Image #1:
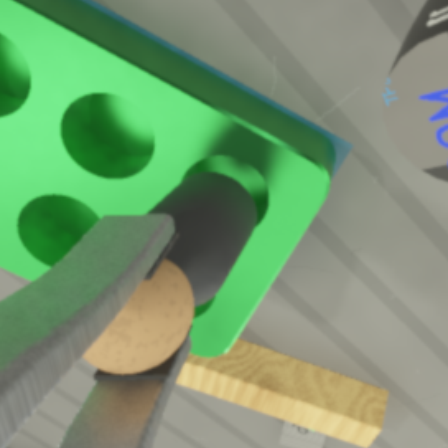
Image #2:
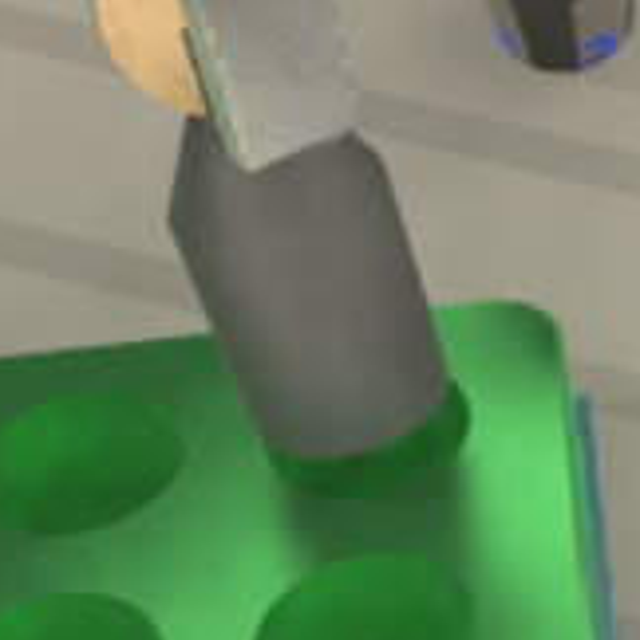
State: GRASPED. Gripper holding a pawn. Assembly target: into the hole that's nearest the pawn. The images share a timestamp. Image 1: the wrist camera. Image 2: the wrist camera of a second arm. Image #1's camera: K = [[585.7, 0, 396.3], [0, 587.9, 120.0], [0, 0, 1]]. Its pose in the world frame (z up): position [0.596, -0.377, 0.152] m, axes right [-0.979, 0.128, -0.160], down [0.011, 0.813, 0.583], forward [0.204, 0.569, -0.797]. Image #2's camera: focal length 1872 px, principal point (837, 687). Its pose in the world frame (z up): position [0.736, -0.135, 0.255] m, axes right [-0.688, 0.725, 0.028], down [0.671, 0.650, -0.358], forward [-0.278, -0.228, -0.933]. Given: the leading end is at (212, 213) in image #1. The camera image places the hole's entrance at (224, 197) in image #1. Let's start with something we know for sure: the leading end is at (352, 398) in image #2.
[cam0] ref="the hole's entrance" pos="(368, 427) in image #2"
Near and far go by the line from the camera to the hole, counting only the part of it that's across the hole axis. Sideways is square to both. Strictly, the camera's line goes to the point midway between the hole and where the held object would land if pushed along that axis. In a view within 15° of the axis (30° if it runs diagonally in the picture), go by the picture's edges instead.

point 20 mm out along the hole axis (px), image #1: (204, 230)
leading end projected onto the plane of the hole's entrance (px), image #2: (364, 439)
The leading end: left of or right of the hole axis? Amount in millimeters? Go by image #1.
0.5 mm left
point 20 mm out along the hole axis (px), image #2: (334, 310)
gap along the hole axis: 7.3 mm
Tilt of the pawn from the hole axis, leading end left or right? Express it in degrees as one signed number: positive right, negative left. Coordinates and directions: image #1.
4
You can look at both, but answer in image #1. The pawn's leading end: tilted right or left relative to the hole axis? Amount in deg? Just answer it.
4° right
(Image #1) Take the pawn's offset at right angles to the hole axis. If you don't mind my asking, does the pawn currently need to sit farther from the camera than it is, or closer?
closer
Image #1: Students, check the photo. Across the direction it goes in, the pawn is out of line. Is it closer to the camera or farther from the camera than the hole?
Farther
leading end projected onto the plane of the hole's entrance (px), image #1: (219, 201)
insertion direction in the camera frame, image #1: [-0.01, -0.35, 0.94]
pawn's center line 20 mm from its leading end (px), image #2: (304, 268)
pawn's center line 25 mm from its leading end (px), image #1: (183, 250)
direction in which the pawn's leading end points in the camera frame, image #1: [0.00, -0.22, 0.98]
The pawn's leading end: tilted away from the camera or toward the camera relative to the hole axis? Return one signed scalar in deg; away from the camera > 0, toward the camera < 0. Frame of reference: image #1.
6
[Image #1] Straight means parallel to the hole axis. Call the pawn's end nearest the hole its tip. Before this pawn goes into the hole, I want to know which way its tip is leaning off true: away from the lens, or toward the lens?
Away from the lens
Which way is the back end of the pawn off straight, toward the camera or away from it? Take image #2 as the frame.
Away from the camera, by 7°.
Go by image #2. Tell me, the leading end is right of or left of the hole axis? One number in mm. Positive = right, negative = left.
-1.0
